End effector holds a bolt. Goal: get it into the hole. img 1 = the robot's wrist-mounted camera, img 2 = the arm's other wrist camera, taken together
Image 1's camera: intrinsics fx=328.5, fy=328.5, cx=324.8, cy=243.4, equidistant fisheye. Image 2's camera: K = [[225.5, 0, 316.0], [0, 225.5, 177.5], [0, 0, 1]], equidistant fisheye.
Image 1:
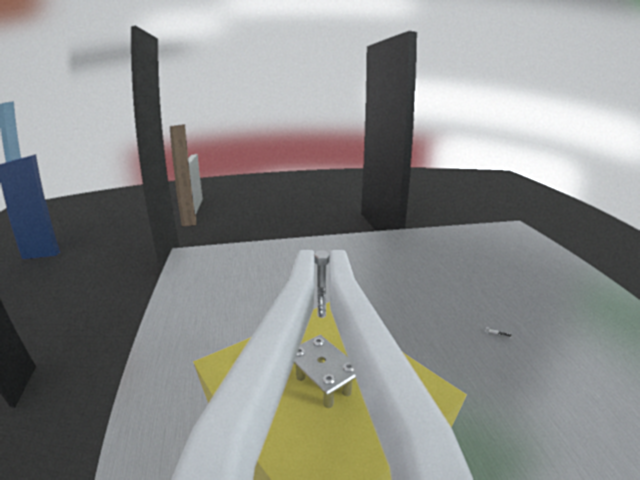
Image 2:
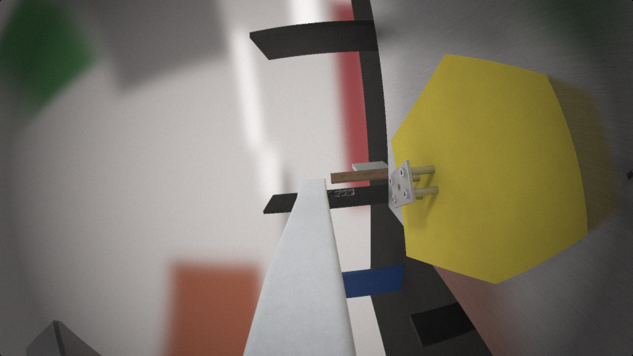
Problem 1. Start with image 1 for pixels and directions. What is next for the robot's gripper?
It's lined up and straight, so guide it straight in.
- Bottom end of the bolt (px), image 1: (321, 315)
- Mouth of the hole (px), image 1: (321, 359)
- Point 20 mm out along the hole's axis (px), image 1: (321, 330)
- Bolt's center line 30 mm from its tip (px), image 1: (321, 257)
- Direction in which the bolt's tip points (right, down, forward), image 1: [-0.01, 0.90, 0.43]
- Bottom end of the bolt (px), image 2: (353, 192)
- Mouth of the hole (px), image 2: (399, 187)
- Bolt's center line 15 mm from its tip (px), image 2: (329, 194)
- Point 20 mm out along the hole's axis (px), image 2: (368, 190)
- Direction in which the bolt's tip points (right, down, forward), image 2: [1.00, -0.09, -0.04]
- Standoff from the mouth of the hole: 29.3 mm
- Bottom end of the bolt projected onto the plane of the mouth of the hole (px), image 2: (399, 187)
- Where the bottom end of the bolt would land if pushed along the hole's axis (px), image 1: (321, 359)
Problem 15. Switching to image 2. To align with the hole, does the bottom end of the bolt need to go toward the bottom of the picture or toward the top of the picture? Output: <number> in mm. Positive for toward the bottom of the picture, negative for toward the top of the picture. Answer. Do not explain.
0.0
